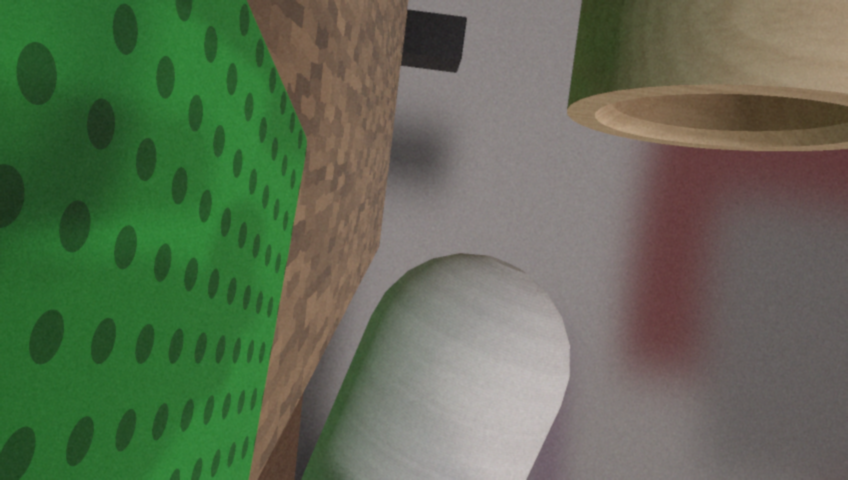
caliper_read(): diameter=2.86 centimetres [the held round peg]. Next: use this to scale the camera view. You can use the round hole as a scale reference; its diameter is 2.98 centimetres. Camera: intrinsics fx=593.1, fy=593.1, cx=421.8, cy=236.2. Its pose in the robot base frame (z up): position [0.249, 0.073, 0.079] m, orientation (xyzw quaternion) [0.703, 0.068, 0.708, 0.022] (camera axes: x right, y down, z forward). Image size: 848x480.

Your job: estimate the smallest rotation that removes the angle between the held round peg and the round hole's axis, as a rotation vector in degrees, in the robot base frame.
[-16, -2, -4]
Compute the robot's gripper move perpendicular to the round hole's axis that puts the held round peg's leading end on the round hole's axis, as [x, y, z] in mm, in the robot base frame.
[-2.2, -0.2, 26.1]
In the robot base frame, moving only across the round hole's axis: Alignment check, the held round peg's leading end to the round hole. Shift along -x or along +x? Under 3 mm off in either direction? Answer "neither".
neither
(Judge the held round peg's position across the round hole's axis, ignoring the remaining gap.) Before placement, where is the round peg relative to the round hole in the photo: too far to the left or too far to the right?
It's too far to the left.
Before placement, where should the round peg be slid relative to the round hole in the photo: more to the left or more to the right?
It should be slid more to the right.
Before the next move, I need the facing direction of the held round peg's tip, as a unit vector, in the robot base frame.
[-0.17, 0.95, 0.27]
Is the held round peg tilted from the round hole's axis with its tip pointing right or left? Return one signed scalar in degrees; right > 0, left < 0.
+16
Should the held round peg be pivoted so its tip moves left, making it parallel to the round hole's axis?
Yes
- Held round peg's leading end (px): x=506, y=264
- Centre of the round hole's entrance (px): x=726, y=124
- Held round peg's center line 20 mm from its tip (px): x=448, y=393
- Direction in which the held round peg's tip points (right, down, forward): [0.39, -0.91, -0.11]
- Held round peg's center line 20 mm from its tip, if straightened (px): x=487, y=407
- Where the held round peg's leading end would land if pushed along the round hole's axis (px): x=527, y=102
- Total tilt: 16 degrees
